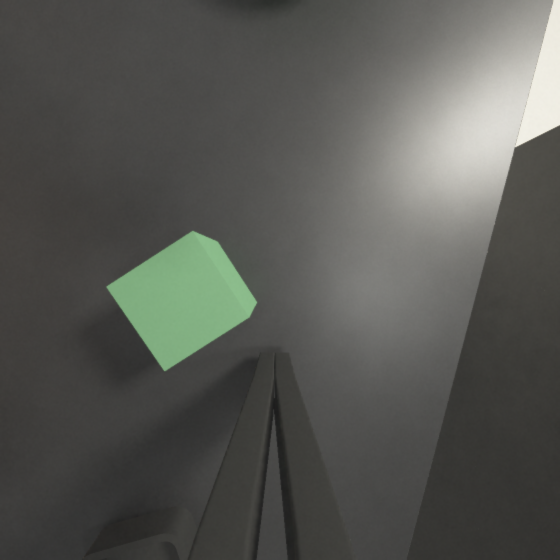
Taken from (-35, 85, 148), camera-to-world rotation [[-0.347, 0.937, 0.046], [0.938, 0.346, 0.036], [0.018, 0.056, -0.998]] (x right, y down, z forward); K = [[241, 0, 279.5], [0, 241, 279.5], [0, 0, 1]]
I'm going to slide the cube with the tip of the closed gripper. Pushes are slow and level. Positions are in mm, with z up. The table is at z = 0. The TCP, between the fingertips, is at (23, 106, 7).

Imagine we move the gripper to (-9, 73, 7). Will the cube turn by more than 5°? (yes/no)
yes
